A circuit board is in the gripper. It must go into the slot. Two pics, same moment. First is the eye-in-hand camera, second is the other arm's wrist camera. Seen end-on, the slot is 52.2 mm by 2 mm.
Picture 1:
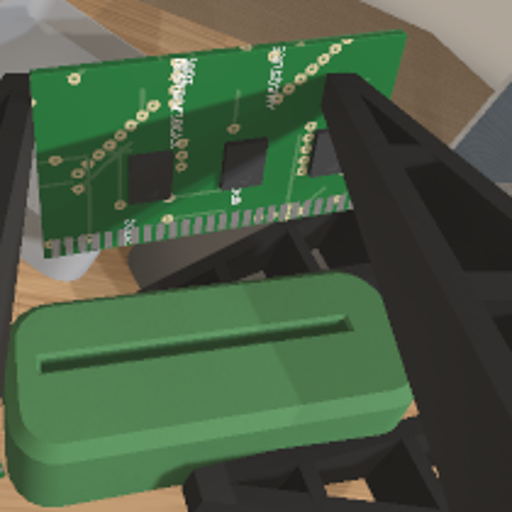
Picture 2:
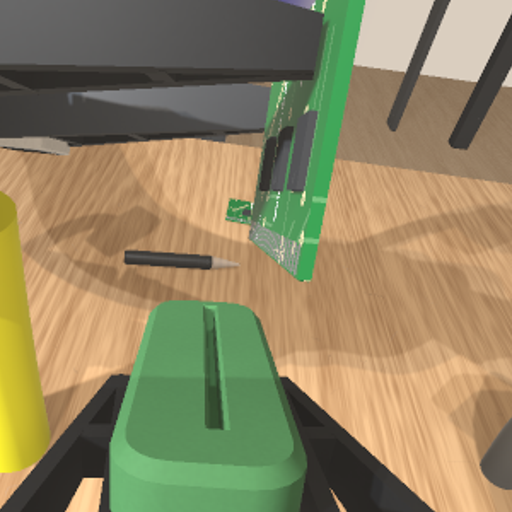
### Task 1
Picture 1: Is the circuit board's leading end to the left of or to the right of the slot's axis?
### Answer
left

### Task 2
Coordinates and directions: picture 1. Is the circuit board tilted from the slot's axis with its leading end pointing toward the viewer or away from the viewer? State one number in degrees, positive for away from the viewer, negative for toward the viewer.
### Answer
-1

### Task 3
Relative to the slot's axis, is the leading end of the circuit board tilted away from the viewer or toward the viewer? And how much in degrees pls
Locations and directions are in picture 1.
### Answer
toward, 1°
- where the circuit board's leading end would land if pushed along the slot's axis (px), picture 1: (190, 297)
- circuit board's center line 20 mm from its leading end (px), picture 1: (218, 132)
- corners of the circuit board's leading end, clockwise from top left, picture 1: (47, 250), (353, 202), (358, 209), (48, 259)
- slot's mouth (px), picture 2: (212, 349)
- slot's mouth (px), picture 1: (201, 342)
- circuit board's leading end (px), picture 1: (208, 229)

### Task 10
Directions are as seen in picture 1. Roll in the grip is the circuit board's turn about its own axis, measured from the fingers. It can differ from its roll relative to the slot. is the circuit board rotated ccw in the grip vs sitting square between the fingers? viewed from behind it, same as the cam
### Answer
yes

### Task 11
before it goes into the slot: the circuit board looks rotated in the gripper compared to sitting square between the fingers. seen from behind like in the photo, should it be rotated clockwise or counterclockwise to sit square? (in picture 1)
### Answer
clockwise

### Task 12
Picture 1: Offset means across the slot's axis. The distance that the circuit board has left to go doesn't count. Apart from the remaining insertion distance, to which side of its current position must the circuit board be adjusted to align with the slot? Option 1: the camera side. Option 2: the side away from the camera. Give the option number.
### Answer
1

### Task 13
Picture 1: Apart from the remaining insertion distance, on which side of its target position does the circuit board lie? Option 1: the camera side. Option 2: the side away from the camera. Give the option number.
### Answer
2
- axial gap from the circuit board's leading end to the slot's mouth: 18.0 mm
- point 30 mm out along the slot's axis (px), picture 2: (226, 175)
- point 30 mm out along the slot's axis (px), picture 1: (237, 220)
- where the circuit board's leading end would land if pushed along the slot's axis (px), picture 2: (258, 353)
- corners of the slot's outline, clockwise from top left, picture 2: (205, 306), (214, 306), (225, 426), (209, 425)
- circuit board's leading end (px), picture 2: (270, 254)

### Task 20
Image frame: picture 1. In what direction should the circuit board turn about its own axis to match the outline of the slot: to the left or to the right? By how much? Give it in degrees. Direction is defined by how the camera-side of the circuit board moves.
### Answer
0°

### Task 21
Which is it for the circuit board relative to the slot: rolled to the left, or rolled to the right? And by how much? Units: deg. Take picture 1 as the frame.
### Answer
0°
